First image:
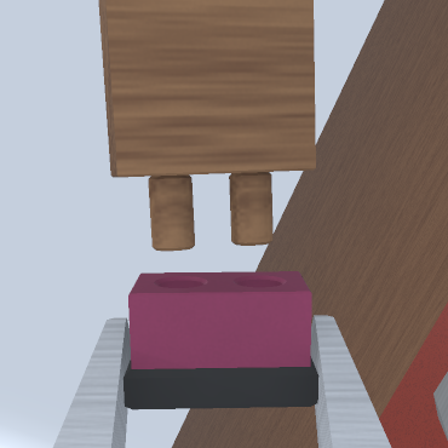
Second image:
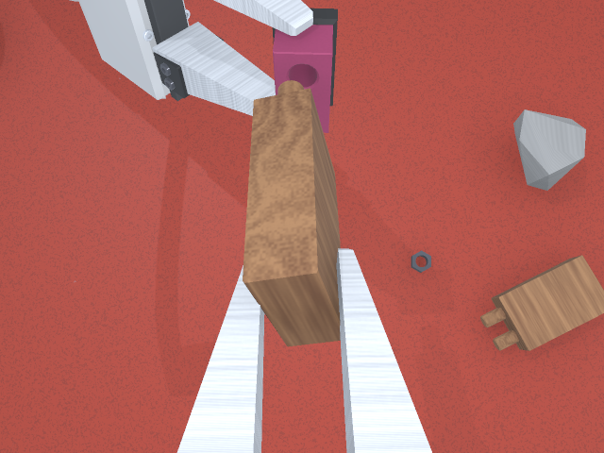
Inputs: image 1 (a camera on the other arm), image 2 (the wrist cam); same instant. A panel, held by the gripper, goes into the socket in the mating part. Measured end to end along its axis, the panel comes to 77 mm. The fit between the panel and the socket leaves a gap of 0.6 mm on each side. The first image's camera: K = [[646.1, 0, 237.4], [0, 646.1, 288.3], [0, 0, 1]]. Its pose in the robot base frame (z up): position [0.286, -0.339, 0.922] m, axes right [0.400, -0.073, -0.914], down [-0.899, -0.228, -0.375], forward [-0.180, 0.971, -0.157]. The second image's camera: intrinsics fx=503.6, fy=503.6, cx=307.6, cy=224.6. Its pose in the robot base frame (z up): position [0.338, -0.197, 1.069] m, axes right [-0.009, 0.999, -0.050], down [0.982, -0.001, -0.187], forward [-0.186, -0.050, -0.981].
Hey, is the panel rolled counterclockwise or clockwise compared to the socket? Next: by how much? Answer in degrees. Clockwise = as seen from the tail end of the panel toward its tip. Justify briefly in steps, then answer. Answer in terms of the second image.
Across its tip, its midline runs from (285, 111) to (309, 106)
Matched to the socket, that would run from (285, 109) to (309, 108)
So it's rolled about 13° counterclockwise
Answer: Counterclockwise, 13°

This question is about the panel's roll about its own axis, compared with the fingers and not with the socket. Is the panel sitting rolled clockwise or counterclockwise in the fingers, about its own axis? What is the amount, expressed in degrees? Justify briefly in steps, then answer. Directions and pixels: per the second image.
Across its tip, its midline runs from (285, 111) to (309, 106)
Square in the fingers, that would run from (285, 109) to (309, 108)
So it's rolled about 13° counterclockwise
Answer: Counterclockwise, 13°

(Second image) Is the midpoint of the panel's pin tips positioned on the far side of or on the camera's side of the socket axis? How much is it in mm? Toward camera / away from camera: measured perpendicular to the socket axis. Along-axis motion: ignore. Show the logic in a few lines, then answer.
The second image: tip at (297, 108), socket at (302, 96)
The first image: tip at (213, 246), socket at (220, 281)
Let g be the gap along the axis, d the offset away from the second image's camera, and s the offset to the right in the second image
s ≈ -1.6 mm
In the second image it looks 4.2 mm out along the axis: 0.66 g + 0.75 d + 0.01 s = 4.2
In the first image it looks 7.2 mm out along the axis: 0.97 g - 0.01 d + 0.23 s = 7.2
Solving: g = 7.8 mm, d = -1.2 mm
Answer: Camera's side, 1.2 mm

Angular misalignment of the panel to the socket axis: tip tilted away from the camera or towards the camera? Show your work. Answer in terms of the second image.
If it were straight, the panel would be seen about 42° from end-on
It's seen about 41° from end-on
Its tail end leans 42 - 41 = 1° towards the camera, so its tip points away from the camera
Answer: Away

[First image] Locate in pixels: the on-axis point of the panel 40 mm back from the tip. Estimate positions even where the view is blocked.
(204, 38)

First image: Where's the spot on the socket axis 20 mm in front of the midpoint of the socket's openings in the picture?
(219, 184)

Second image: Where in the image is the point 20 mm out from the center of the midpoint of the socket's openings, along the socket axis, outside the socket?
(300, 137)

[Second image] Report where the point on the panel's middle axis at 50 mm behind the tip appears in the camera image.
(299, 227)

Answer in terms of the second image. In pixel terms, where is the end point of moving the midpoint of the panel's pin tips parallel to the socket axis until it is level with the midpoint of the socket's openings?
(298, 93)

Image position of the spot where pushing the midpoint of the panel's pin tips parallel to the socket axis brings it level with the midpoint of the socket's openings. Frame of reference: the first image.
(214, 283)

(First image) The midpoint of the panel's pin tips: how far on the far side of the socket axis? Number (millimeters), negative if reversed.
-1.6

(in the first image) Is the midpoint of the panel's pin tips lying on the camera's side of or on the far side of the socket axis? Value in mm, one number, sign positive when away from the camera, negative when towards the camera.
-1.6

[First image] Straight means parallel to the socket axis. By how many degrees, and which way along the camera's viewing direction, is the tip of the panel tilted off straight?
3° toward the camera

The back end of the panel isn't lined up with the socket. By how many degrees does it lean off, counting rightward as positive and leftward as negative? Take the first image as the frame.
-2°
